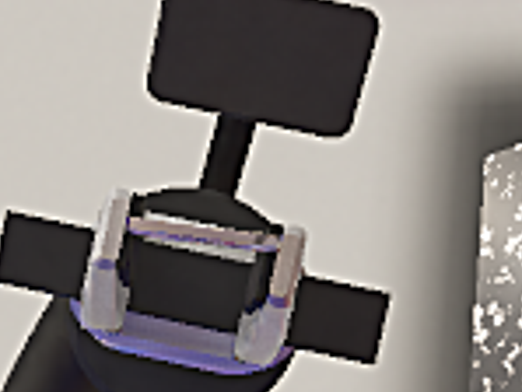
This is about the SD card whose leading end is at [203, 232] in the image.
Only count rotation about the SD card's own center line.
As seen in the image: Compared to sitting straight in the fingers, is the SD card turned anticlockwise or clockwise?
anticlockwise
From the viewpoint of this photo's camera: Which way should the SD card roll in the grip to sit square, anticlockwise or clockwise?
clockwise
